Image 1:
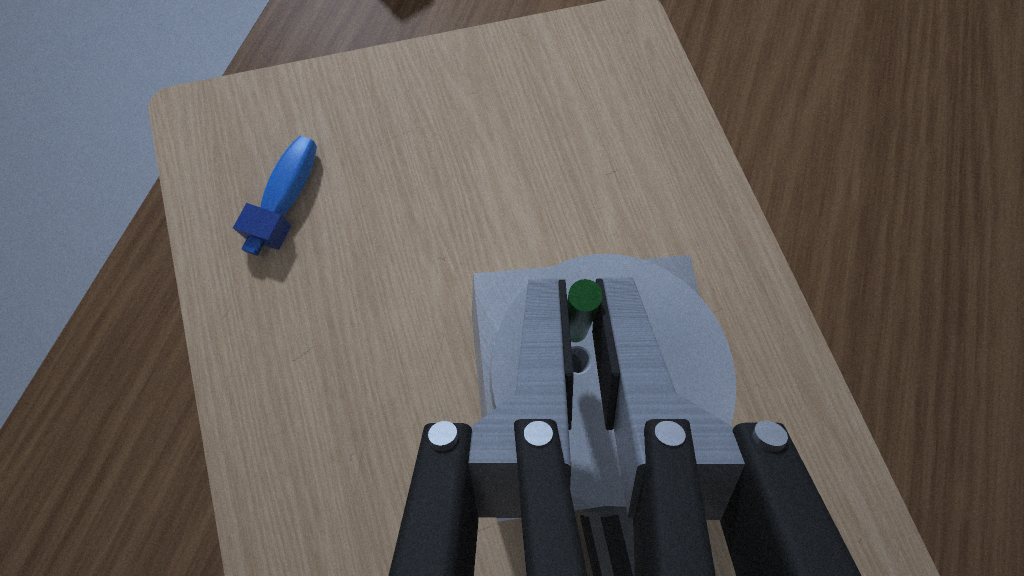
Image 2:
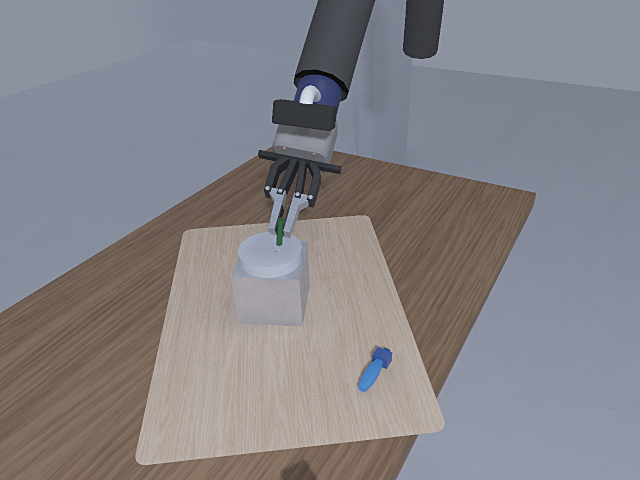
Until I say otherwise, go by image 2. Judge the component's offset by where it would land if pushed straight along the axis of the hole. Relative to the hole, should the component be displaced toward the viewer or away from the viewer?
Away from the viewer
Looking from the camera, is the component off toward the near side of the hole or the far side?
Near side
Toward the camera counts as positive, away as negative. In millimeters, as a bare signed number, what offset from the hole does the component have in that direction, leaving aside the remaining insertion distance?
7.3
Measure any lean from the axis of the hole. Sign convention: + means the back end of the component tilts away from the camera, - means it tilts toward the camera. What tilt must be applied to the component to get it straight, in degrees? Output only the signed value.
+4
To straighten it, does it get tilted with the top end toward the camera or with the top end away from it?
Top away
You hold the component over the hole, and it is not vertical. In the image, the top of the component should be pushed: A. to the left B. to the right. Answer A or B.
A
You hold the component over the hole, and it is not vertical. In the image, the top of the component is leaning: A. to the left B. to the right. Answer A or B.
B
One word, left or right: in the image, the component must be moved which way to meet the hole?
left
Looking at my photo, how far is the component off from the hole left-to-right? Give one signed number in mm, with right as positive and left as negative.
+1.4 mm
